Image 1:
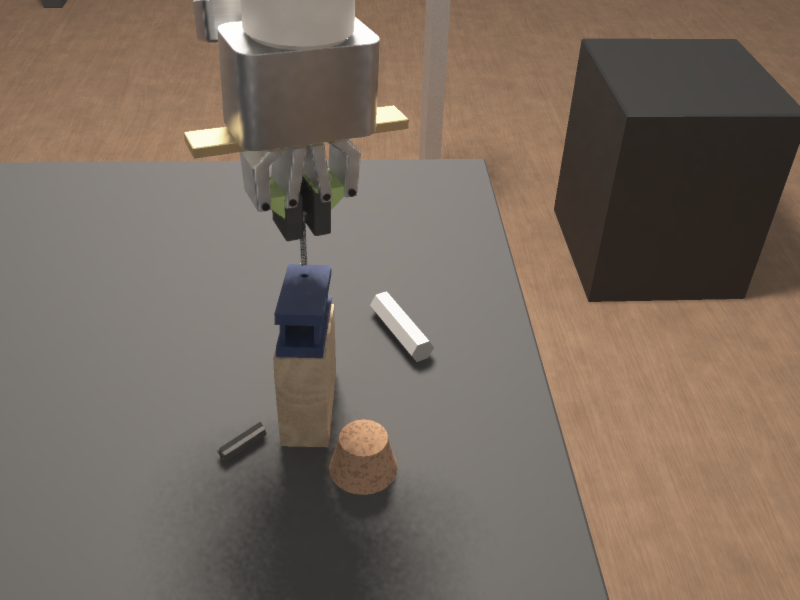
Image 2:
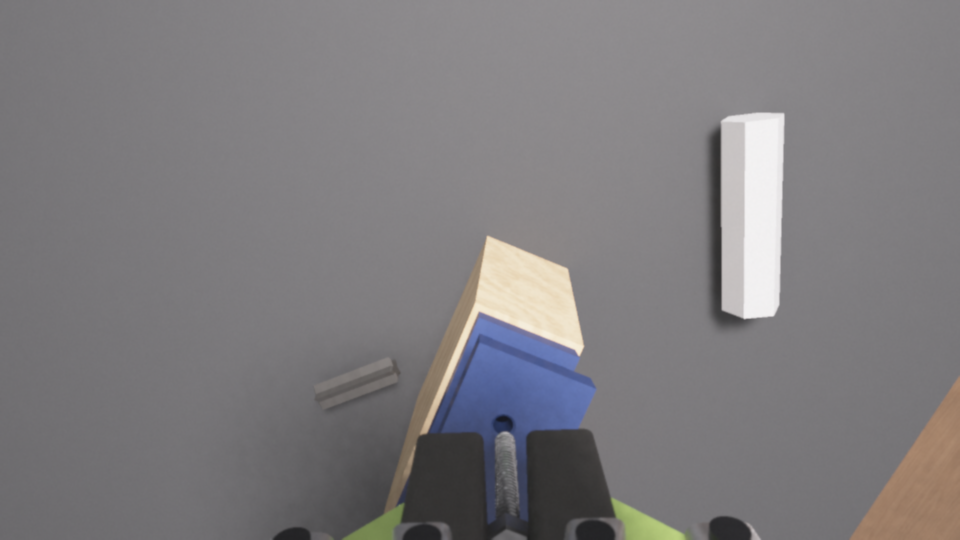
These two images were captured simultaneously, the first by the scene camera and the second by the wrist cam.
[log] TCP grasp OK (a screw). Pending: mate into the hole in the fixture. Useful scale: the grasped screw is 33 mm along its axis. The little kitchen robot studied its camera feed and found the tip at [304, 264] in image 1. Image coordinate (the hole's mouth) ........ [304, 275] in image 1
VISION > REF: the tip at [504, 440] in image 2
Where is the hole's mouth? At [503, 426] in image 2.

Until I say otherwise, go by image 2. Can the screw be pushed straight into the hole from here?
No. Swing the screw's tail end 2° nearer to the camera, pivoting on its tip. Then push it straight in.
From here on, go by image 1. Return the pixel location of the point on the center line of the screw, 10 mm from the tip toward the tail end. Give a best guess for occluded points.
[303, 249]
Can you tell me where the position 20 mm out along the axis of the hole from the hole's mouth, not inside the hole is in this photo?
[303, 244]
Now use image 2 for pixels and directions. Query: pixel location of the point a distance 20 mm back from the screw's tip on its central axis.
[507, 498]
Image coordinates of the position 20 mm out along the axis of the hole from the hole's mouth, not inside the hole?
[508, 473]
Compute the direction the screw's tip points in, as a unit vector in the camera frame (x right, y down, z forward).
[0.02, -0.21, 0.98]
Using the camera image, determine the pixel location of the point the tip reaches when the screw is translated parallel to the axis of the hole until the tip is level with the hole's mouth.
[503, 425]
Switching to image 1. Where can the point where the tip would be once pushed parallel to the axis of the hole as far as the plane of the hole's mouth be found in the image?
[304, 275]
